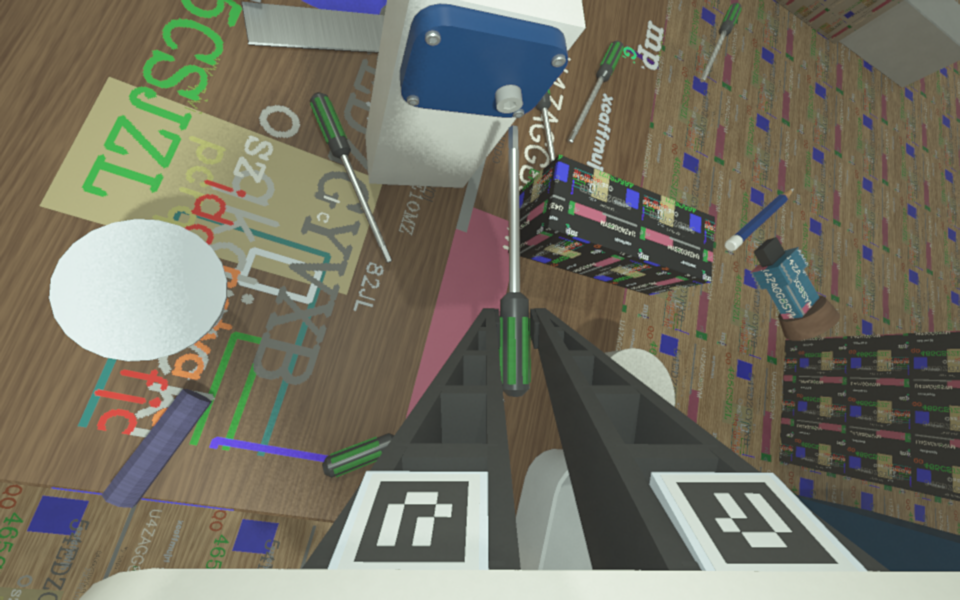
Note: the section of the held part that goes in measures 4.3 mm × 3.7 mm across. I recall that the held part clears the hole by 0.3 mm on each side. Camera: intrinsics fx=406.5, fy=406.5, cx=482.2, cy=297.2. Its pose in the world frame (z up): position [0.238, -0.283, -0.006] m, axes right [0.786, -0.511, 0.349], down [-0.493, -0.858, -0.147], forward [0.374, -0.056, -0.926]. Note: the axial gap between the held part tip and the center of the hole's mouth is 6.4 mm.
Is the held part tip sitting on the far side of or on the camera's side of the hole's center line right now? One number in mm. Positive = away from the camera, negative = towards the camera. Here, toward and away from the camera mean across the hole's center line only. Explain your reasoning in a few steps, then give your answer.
Tip at [513, 127], hole at [509, 105]
Gap along the axis ≈ 6.4 mm
Pushed straight in, it lands at [511, 113]
Its miss has a component of 8.0 px away from the camera
Scale that way ≈ 1.37 px/mm
Offset = 8.0 / 1.37 = 5.8 mm
Final answer: +5.8

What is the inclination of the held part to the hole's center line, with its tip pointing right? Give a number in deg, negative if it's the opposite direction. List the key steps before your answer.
Tip at [513, 127]
50 mm back along its center line: [514, 245]
If it were straight, that would be at [527, 244]
The difference has a component of 13.3 px left
At about 2.5 px/mm, that's 13.3 / 2.5 = 5.3 mm
Its back end leans asin(5.3 / 50) = 6° that way, so its tip points right
Final answer: +6

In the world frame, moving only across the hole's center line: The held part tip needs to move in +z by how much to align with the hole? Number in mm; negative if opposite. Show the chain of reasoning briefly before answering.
Move right ≈ -0.5 mm, along [0.79, -0.40, 0.47]
Move away from the camera ≈ -5.8 mm, along [0.42, -0.21, -0.88]
z: -0.5 × 0.47 + -5.8 × -0.88 = 4.9 mm
Final answer: +4.9

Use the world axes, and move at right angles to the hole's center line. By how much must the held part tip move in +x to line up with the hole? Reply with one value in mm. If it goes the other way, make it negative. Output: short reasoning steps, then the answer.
Move right ≈ -0.5 mm, along [0.79, -0.40, 0.47]
Move away from the camera ≈ -5.8 mm, along [0.42, -0.21, -0.88]
x: -0.5 × 0.79 + -5.8 × 0.42 = -2.8 mm
Final answer: -2.8

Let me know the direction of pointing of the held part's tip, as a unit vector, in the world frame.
[0.53, 0.85, 0.05]

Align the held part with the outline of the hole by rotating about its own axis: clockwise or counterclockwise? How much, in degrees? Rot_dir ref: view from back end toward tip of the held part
Hard to tell from this view: probably between 22° clockwise and 17° counterclockwise. A closer look or another angle would help.

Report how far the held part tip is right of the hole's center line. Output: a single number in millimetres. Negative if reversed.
+0.5

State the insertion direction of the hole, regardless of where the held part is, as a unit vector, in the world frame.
[0.45, 0.89, 0.00]
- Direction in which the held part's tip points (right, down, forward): [0.00, -0.99, 0.10]
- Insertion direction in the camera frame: [-0.10, -0.99, 0.12]
